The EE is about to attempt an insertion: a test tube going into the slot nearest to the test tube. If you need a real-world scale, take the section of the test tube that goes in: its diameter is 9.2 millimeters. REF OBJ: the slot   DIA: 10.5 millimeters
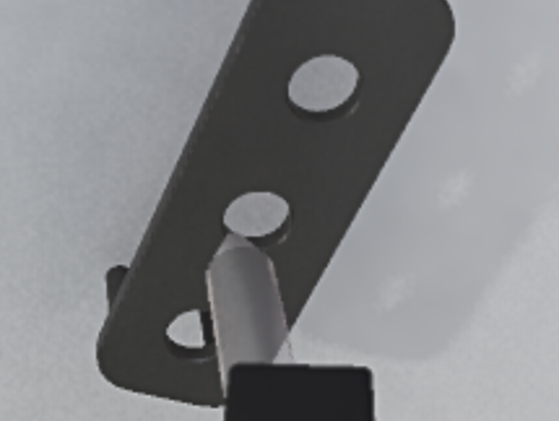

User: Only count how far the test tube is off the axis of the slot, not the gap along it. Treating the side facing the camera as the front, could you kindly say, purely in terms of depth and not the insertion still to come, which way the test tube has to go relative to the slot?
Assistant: Toward the back

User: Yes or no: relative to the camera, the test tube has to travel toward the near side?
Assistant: No

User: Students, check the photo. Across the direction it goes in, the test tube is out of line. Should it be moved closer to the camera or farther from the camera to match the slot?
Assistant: Farther

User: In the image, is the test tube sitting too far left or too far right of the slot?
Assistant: Left

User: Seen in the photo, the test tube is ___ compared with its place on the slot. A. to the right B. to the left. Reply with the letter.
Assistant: B

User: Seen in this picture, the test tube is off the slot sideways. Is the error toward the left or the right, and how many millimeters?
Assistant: Toward the left, 4 mm
